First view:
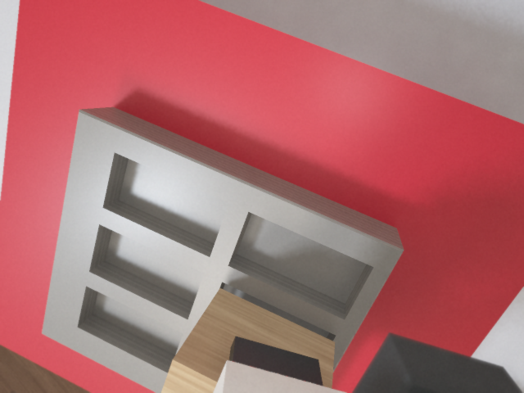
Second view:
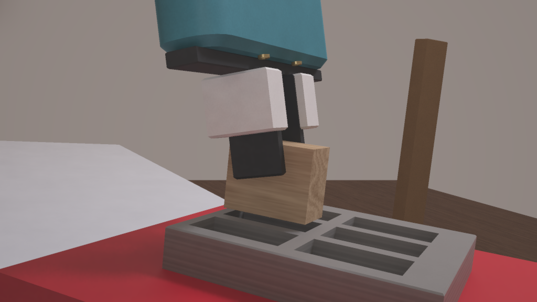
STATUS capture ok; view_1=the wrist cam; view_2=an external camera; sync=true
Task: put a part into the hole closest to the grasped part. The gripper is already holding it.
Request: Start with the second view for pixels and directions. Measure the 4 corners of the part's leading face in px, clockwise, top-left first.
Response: (223, 207), (244, 201), (321, 217), (305, 224)
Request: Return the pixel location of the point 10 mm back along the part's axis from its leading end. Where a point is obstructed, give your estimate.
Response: (275, 190)
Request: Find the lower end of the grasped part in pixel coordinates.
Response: (272, 212)
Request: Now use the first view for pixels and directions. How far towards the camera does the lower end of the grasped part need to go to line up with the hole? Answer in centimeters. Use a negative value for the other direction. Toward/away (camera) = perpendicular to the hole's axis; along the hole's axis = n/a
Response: -0.01
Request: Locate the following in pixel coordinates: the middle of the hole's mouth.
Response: (267, 331)
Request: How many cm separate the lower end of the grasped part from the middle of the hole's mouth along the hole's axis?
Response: 0.30 cm
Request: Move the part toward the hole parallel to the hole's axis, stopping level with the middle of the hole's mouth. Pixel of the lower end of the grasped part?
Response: (267, 331)
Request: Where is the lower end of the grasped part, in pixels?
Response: (265, 337)
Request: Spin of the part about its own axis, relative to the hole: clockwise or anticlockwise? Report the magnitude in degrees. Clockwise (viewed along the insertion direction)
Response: 0°
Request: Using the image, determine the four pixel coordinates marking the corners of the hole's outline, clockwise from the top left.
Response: (222, 281), (336, 335), (311, 380), (204, 328)
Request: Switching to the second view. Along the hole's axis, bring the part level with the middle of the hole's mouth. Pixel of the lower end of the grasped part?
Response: (272, 218)
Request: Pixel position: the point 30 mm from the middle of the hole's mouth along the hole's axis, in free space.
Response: (279, 153)
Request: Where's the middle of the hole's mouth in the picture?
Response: (272, 218)
